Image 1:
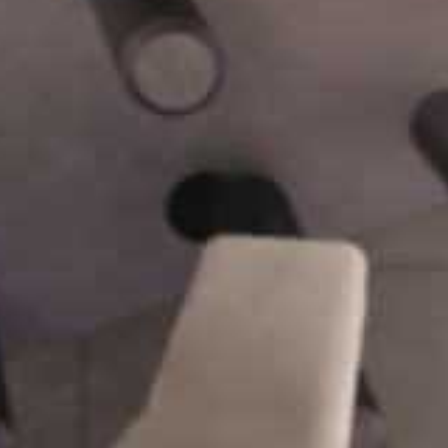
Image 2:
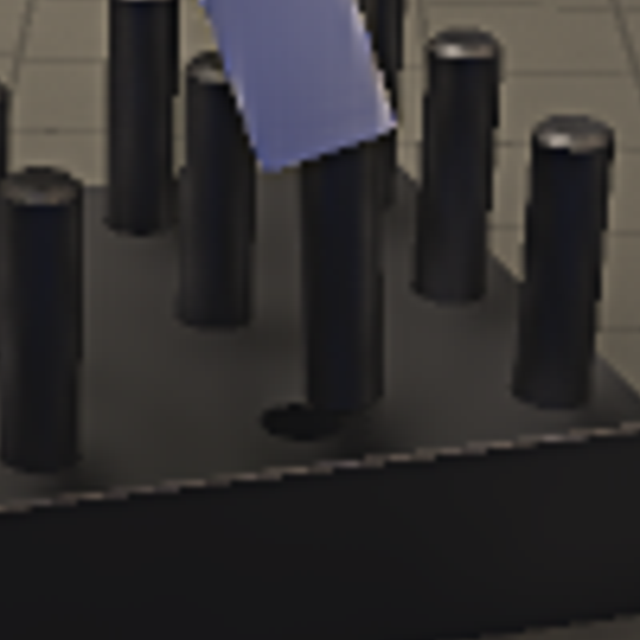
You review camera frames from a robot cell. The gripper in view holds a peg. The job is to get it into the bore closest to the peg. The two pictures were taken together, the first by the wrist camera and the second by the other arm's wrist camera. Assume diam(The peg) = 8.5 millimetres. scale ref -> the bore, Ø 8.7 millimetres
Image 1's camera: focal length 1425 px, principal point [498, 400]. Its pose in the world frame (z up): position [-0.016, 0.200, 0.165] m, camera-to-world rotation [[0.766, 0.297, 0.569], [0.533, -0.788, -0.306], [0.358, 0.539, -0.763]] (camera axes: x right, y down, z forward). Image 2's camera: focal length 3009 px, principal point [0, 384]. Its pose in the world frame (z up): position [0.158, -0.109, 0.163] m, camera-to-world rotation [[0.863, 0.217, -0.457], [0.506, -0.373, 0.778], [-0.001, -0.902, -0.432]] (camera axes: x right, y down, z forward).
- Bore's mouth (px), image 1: [205, 207]
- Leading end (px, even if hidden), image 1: [249, 206]
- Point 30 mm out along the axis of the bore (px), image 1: [269, 347]
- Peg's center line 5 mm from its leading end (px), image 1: [257, 226]
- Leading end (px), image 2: [343, 401]
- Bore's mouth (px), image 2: [300, 422]
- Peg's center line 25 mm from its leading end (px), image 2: [339, 179]
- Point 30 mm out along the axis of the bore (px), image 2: [313, 155]
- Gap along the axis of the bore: 2.1 mm
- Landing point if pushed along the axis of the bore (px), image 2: [342, 419]
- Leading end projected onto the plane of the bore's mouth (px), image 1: [245, 198]
